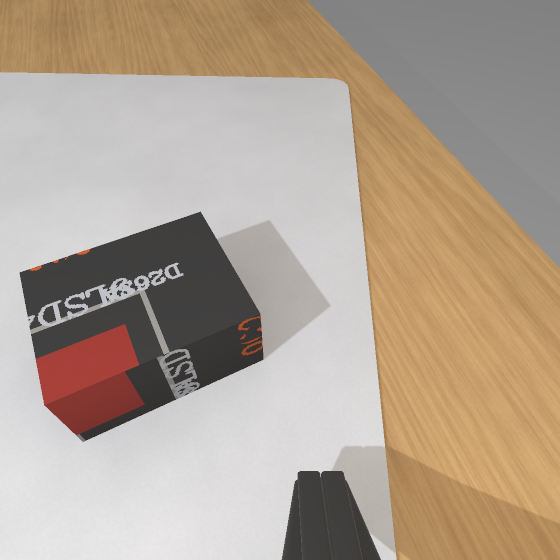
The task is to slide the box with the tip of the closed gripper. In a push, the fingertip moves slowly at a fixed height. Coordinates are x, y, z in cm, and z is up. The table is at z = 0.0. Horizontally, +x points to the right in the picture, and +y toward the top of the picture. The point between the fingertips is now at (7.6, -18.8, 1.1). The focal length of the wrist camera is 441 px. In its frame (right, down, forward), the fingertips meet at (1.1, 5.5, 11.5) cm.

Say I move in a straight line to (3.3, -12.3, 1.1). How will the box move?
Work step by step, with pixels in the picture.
The push goes from (320, 491) to (188, 292).
In the picture, it goes mostly up.
The center of mass is at (146, 317). Projected to the push's height, it's at (148, 322).
The push's line passes right of the center of mass.
Pushing up, right of the center of mass, turns it counterclockwise.
Answer: It slides, and turns counterclockwise by about 35° (seen from above).
